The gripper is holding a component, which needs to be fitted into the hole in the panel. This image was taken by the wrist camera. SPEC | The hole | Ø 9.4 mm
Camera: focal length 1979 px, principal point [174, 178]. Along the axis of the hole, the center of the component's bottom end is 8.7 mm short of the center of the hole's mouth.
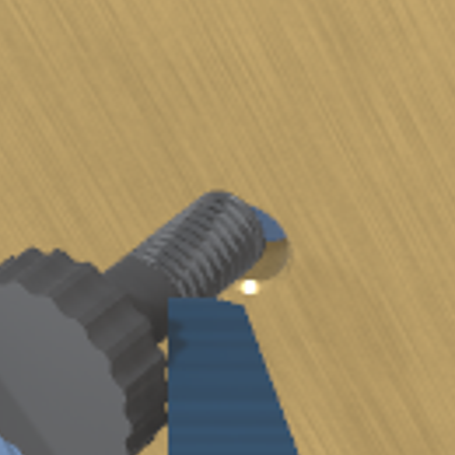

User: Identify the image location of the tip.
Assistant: [231, 227]
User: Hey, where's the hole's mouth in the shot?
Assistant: [240, 247]
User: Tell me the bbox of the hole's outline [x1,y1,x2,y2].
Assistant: [193, 207, 287, 286]
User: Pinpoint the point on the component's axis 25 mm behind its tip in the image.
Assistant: [52, 371]
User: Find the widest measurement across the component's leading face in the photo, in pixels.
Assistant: 85 px
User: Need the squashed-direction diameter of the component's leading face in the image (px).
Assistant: 56 px
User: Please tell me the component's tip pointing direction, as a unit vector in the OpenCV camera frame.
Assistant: [0.60, -0.45, 0.66]
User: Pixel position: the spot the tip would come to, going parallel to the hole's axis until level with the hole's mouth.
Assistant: [257, 174]
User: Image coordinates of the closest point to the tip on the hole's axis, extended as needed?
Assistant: [214, 301]
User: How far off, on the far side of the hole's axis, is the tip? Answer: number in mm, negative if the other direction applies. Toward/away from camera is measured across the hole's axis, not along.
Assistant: -9
